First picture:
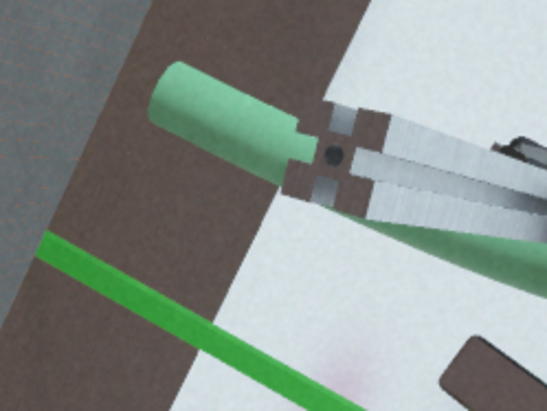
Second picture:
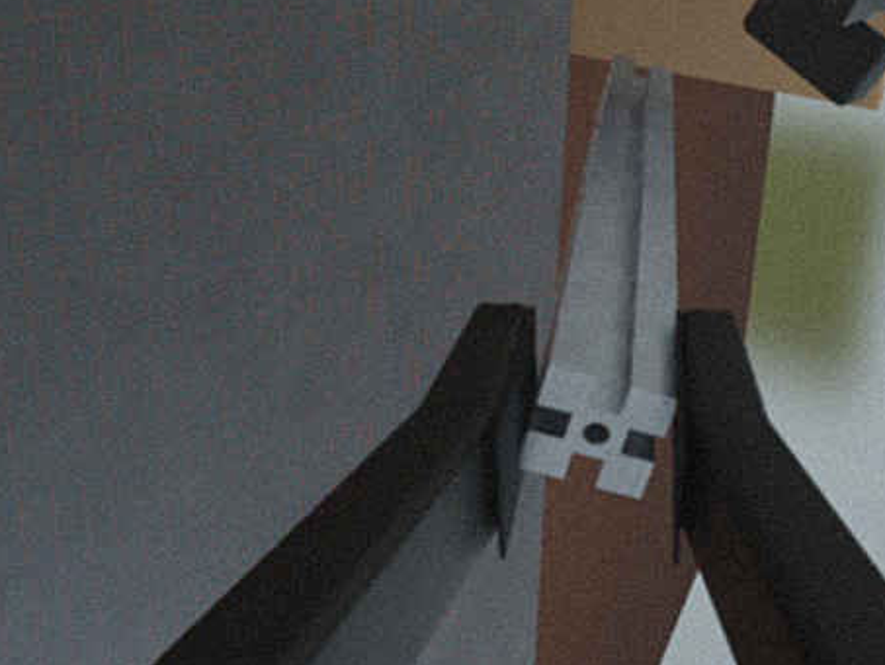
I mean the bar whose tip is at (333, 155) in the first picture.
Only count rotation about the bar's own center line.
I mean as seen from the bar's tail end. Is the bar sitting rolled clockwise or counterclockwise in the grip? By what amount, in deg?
16 degrees clockwise

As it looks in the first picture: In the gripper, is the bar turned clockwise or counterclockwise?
Counterclockwise

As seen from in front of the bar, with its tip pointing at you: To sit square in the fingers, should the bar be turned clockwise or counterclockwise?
Clockwise
